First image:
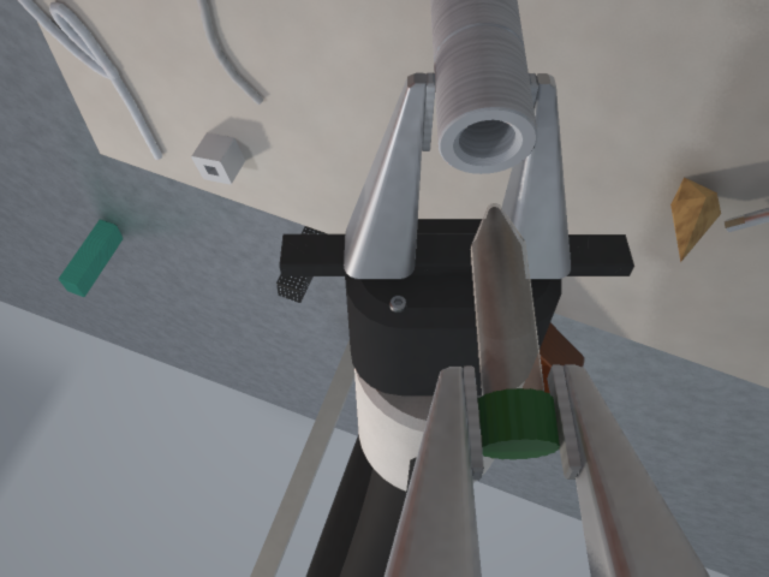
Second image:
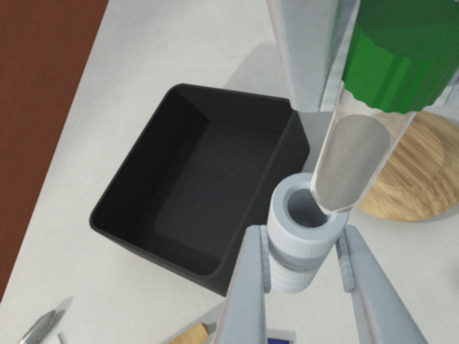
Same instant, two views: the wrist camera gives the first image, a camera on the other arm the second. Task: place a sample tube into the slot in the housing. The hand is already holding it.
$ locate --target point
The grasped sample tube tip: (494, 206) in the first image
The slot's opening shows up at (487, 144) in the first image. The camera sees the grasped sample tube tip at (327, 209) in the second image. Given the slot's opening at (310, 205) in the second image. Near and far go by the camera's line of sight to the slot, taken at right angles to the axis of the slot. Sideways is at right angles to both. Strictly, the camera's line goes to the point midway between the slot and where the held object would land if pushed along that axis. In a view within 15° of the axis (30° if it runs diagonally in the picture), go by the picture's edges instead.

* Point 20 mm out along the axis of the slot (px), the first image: (495, 225)
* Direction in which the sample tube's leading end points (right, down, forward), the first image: [0.00, -0.88, 0.48]
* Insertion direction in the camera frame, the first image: [0.00, -0.88, 0.48]
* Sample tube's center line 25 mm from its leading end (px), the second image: (356, 146)
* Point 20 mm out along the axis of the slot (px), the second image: (325, 164)
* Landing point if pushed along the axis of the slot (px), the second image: (318, 228)
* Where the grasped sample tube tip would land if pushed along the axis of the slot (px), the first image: (489, 164)
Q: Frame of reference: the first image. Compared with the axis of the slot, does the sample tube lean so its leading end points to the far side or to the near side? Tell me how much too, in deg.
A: 0°
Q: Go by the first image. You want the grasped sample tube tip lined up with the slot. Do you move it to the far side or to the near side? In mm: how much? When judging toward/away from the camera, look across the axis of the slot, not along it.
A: 7 mm to the near side
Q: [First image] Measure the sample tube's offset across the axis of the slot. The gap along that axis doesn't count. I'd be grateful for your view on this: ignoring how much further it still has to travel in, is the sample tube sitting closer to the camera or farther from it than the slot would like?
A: farther
